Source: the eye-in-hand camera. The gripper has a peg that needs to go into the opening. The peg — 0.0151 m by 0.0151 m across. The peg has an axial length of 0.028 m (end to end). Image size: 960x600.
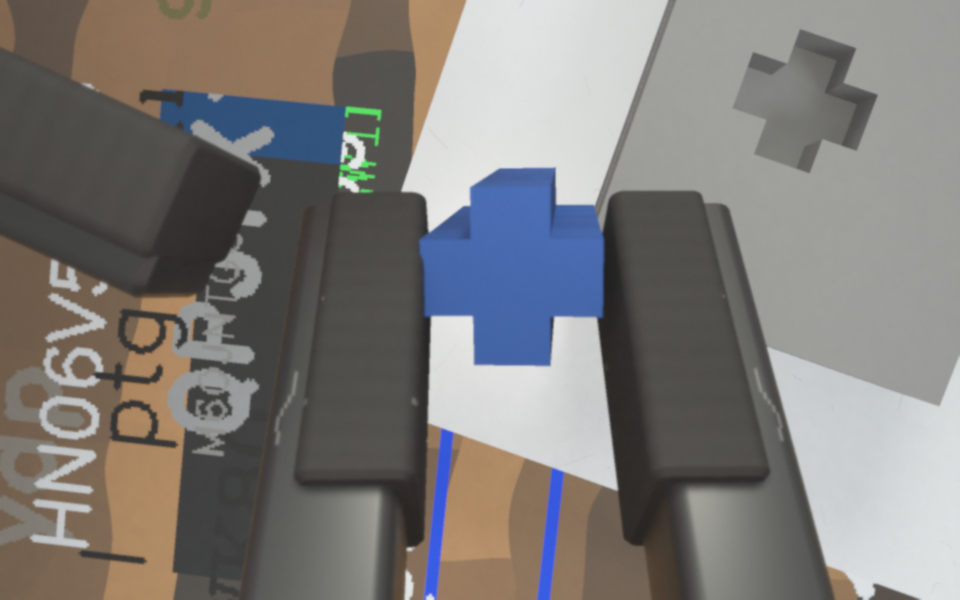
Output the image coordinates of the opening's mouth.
[804, 101]
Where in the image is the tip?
[528, 233]
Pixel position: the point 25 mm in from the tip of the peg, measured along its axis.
[513, 271]
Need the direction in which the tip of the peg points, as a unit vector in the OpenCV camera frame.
[0.11, -0.22, 0.97]
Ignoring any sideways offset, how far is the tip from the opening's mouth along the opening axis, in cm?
0.36 cm
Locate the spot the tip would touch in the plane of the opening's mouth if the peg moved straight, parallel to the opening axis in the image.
[527, 234]
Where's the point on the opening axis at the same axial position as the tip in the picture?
[816, 95]
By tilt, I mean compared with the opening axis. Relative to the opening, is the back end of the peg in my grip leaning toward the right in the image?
No
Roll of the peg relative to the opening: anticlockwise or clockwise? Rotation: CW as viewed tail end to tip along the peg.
Anticlockwise
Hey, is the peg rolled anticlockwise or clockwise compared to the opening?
Anticlockwise
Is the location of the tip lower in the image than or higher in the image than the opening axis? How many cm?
Lower, 1.57 cm
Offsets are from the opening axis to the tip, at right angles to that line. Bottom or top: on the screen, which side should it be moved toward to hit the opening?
top
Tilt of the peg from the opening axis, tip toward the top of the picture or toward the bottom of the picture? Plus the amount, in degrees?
Up, 9.8°
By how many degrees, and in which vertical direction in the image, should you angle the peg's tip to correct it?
9.8° down
